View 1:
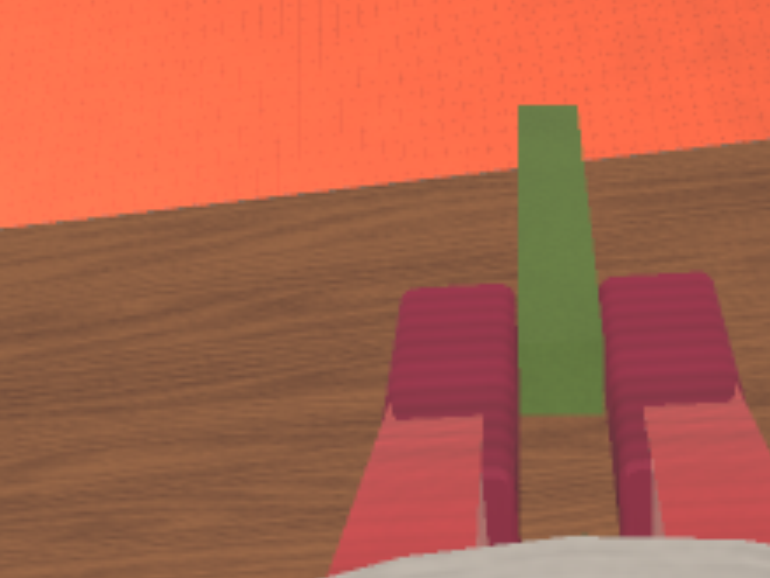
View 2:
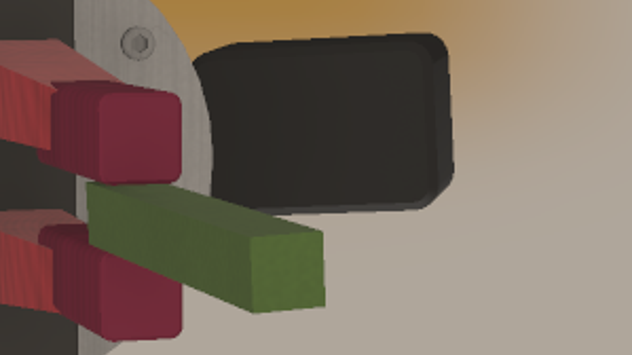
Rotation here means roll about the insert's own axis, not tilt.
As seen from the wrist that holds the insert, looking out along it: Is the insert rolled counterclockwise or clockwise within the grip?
Clockwise

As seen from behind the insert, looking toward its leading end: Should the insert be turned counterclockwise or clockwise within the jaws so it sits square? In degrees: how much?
3° counterclockwise
